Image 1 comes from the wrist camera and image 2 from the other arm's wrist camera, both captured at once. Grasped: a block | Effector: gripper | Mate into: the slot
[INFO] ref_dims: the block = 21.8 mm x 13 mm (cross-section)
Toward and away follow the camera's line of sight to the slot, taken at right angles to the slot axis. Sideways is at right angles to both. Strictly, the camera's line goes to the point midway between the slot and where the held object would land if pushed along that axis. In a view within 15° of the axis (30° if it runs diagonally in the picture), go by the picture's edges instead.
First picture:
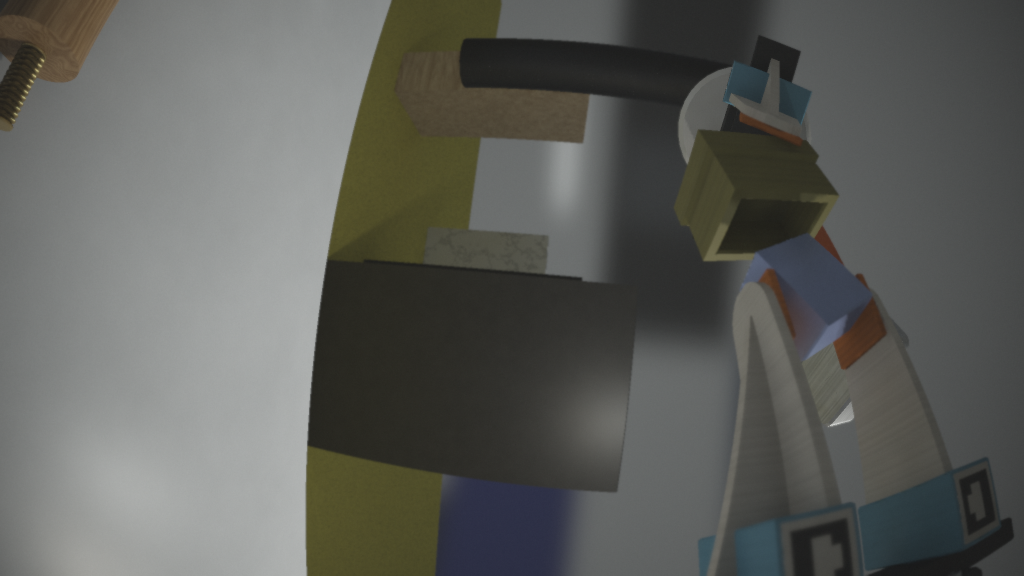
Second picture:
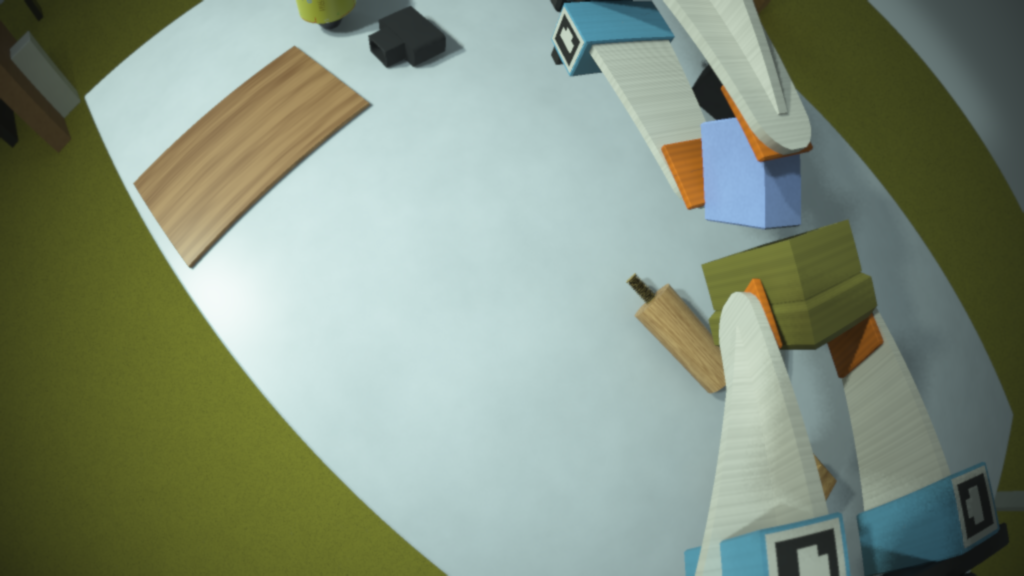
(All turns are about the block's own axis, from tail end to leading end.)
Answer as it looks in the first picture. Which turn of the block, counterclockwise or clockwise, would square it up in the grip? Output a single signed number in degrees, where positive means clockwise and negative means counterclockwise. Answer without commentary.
2.0
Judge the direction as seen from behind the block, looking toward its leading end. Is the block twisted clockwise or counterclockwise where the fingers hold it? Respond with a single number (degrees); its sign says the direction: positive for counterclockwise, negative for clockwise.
2.0
